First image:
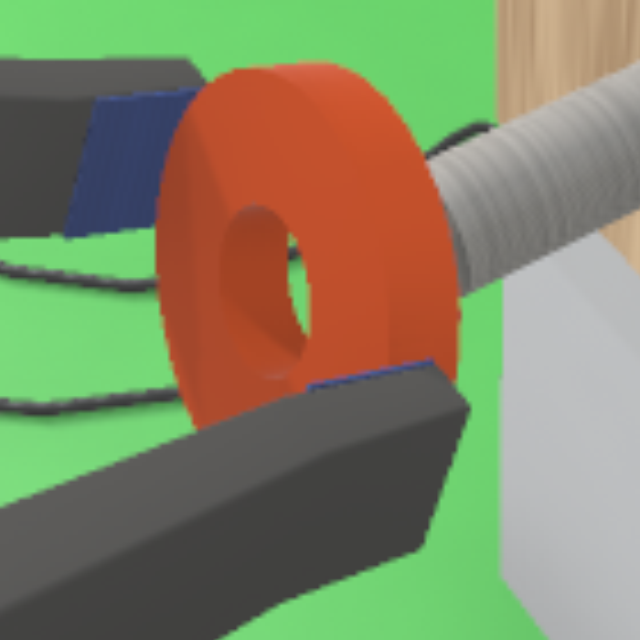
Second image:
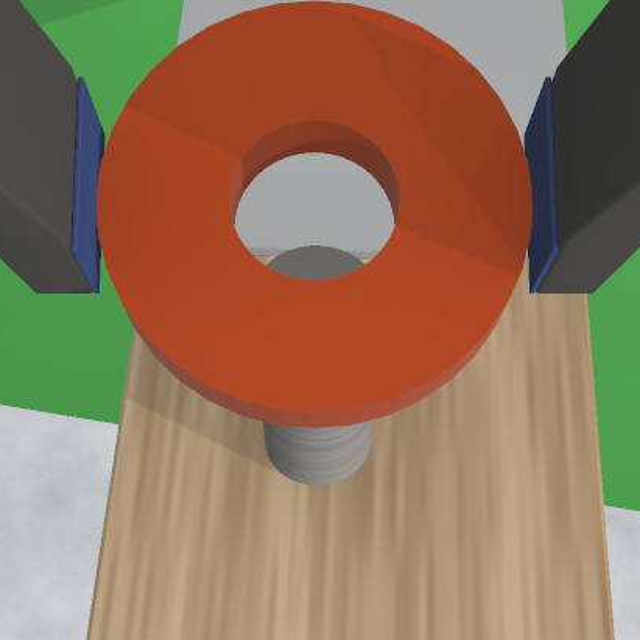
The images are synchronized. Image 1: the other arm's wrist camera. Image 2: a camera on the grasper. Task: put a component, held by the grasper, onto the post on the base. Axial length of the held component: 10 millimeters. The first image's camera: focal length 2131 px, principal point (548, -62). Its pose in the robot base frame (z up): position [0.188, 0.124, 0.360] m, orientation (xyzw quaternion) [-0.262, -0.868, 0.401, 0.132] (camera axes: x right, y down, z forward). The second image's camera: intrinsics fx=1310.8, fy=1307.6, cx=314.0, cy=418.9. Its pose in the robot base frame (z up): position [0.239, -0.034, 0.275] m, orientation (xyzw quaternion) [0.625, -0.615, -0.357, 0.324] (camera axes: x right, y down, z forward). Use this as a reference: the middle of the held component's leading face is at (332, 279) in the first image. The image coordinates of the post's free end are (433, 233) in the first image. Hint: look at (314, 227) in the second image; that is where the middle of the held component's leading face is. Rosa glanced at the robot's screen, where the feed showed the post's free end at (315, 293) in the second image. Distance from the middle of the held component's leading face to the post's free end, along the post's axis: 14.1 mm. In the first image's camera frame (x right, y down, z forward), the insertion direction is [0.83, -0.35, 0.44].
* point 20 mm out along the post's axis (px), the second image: (314, 193)
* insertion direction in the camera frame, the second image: [0.01, 0.54, 0.84]
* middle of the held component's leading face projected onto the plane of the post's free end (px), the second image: (315, 295)
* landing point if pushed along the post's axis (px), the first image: (433, 231)
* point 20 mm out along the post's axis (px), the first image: (289, 302)

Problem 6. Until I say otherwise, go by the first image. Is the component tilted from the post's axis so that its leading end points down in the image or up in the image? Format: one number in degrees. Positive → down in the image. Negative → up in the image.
14

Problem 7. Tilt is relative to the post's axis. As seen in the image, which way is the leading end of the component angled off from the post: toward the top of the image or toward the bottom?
bottom

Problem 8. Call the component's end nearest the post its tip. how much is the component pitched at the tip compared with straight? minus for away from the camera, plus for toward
-16°

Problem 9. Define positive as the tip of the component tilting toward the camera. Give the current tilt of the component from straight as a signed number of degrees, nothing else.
-16
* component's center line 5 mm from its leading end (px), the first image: (296, 285)
